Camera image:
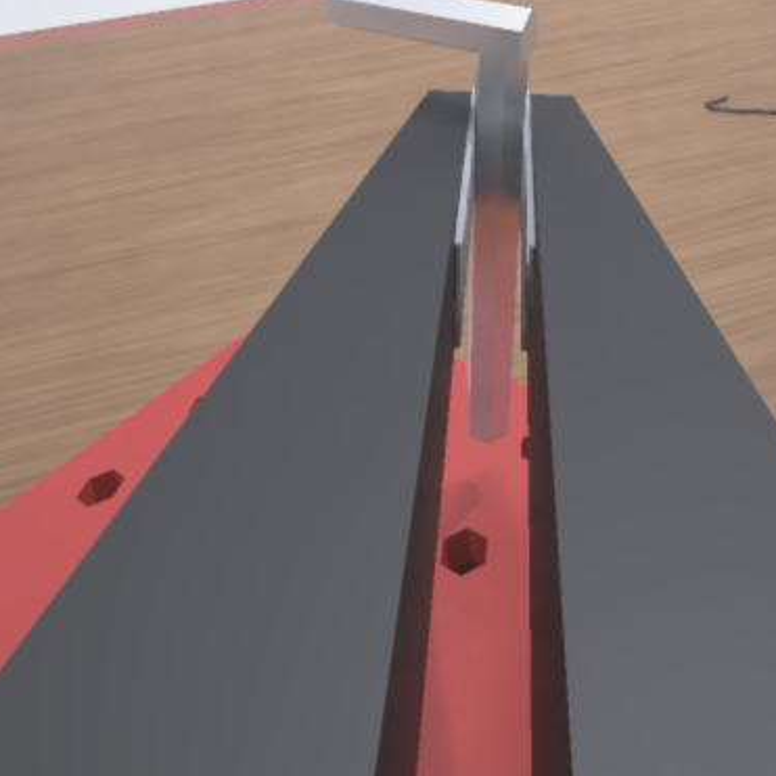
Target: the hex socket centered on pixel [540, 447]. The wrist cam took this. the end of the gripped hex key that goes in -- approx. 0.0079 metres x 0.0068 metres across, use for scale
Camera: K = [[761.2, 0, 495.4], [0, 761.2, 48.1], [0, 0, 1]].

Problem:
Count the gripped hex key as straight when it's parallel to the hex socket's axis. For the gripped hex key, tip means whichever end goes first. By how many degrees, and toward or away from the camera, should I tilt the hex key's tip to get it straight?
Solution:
7 degrees, toward the camera.

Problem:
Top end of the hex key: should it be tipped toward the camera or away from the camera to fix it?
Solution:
away

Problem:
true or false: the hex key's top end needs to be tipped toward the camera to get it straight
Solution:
false

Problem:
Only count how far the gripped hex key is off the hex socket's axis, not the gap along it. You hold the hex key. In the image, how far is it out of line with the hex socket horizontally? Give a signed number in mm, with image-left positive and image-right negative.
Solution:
+9.2 mm

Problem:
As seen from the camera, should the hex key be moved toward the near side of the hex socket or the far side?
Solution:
far

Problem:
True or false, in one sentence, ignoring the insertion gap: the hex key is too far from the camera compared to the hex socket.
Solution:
False, it is not too far from the camera.

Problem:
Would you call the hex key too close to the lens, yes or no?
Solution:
Yes

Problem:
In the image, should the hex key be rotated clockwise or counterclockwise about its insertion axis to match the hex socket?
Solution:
clockwise

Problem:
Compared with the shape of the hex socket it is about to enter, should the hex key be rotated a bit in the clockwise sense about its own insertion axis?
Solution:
Yes

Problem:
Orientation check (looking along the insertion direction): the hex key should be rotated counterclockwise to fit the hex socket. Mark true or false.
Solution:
False

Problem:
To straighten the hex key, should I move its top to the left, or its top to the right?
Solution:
Top to the left

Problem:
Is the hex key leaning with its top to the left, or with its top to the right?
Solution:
Top to the right
